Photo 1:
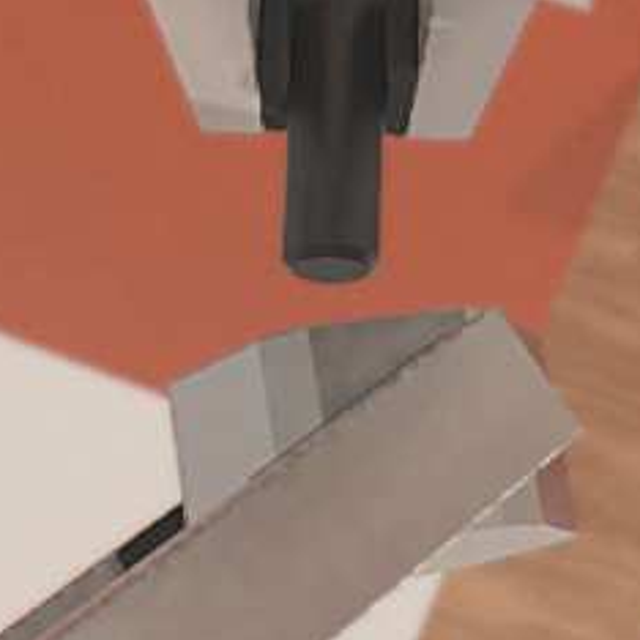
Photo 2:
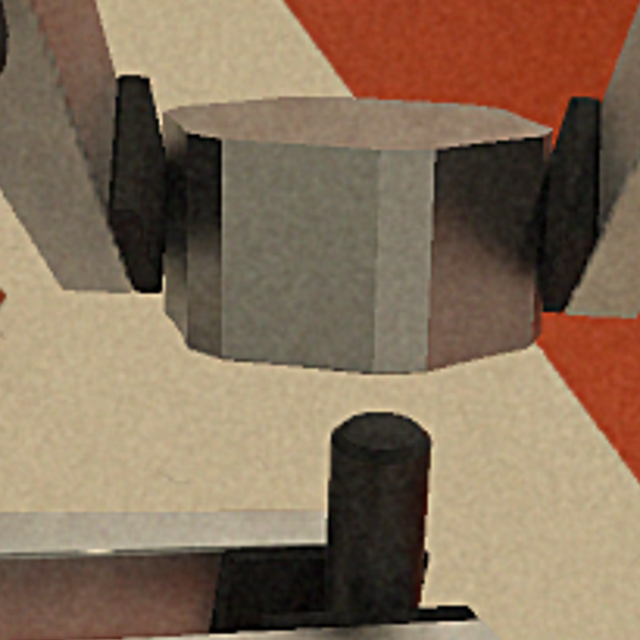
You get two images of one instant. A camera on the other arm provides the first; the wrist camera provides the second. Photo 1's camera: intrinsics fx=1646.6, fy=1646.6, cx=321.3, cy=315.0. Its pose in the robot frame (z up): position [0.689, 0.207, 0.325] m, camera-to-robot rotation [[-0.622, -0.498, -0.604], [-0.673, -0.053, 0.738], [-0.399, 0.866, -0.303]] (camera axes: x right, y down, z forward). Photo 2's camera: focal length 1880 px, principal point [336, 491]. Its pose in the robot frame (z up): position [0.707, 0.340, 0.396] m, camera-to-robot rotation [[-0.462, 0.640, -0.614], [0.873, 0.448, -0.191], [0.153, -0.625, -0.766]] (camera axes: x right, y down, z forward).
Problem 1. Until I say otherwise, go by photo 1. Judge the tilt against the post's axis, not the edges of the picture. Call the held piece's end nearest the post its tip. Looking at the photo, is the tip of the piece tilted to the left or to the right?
To the left.
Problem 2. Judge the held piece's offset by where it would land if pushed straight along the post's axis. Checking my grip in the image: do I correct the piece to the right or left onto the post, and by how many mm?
Left, 2.3 mm
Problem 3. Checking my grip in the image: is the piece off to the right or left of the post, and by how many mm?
Right, 2.3 mm
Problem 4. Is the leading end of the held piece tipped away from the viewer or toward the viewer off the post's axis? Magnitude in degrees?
Toward, 4 degrees
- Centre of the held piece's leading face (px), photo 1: [354, 363]
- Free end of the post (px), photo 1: [330, 271]
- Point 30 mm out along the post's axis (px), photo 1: [317, 623]
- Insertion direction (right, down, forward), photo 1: [0.04, -0.95, 0.32]
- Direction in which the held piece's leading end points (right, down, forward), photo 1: [-0.16, -0.95, 0.25]
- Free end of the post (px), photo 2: [381, 430]
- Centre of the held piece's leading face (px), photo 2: [349, 326]
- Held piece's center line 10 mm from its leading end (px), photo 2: [352, 205]
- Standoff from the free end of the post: 8.9 mm
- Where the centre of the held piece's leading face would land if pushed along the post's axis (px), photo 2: [345, 421]
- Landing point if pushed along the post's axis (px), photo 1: [357, 262]
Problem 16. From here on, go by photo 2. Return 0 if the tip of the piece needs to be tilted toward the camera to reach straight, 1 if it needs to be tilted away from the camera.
1
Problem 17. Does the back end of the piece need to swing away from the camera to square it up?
No
